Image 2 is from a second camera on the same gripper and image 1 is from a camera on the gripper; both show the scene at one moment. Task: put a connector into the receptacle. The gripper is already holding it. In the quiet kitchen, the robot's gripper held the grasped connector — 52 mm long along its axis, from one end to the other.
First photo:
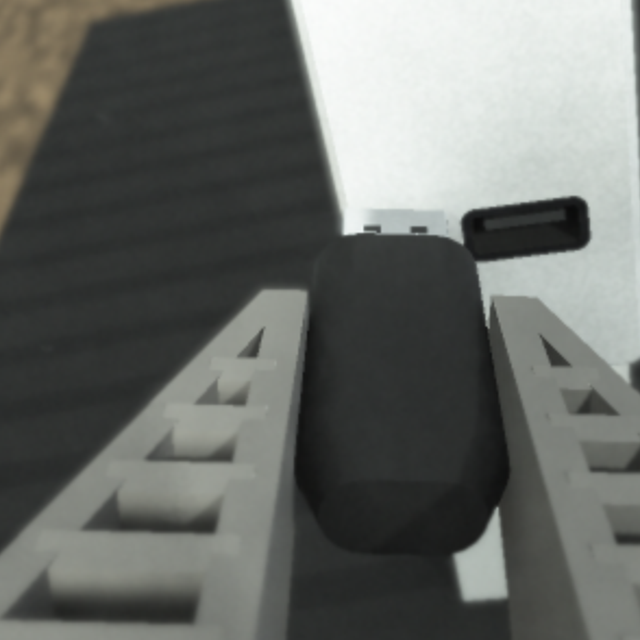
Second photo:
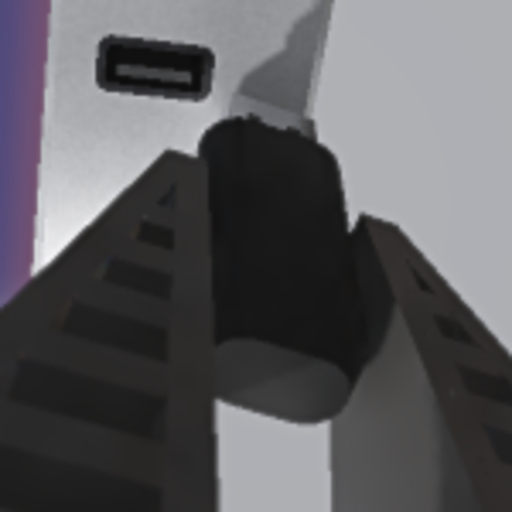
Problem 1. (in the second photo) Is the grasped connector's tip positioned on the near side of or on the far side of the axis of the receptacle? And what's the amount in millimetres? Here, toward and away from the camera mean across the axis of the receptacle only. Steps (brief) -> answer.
The second photo: tip at (267, 119), receptacle at (155, 68)
The first photo: tip at (393, 225), receptacle at (525, 230)
Let g be the gap along the axis, d the offset away from the second photo's camera, and s the offset to the right in the second photo
s ≈ 13.6 mm
In the second photo it looks 6.0 mm out along the axis: 0.3 g + 0.94 d - 0.16 s = 6.0
In the first photo it looks -2.5 mm out along the axis: 0.53 g - 0.82 d + 0.22 s = -2.5
Solving: g = 2.1 mm, d = 8.0 mm
Answer: 8.0 mm to the far side
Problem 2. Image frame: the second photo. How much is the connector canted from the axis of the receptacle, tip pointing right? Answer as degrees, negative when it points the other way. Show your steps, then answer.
Tip at (267, 119)
50 mm back along its center line: (275, 365)
If it were straight, that would be at (321, 325)
The difference has a component of 49.4 px left
At about 11.54 px/mm, that's 49.4 / 11.54 = 4.3 mm
Its back end leans asin(4.3 / 50) = 5° that way, so its tip points right
Answer: 5
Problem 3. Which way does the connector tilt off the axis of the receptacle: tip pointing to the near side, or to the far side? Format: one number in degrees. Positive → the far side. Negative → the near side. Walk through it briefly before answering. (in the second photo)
Tip at (267, 119)
50 mm back along its center line: (275, 365)
If it were straight, that would be at (321, 325)
The difference has a component of 35.8 px to the far side
At about 9.67 px/mm, that's 35.8 / 9.67 = 3.7 mm
Its back end leans asin(3.7 / 50) = 4° that way, so its tip points to the near side
Answer: -4
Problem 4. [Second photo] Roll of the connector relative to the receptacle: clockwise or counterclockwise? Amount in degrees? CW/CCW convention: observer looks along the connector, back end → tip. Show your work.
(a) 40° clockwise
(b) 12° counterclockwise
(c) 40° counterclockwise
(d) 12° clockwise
Across its tip, its midline runs from (224, 105) to (309, 134)
Matched to the receptacle, that would run from (221, 113) to (312, 126)
So it's rolled about 12° clockwise
Answer: d
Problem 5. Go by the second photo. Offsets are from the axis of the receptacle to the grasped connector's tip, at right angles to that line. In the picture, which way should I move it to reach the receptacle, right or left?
left
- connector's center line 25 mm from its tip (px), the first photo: (397, 335)
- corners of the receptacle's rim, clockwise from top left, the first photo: (469, 218), (577, 204), (581, 241), (475, 255)
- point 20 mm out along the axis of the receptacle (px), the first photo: (537, 330)
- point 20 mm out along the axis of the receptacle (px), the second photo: (153, 124)
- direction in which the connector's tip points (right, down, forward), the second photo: [0.01, -0.50, 0.86]
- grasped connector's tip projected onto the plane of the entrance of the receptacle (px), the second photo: (265, 113)
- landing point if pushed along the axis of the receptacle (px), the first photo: (394, 215)
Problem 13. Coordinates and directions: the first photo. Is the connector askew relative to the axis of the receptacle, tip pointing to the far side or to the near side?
far side
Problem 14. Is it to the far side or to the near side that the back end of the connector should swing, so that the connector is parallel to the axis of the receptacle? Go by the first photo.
far side
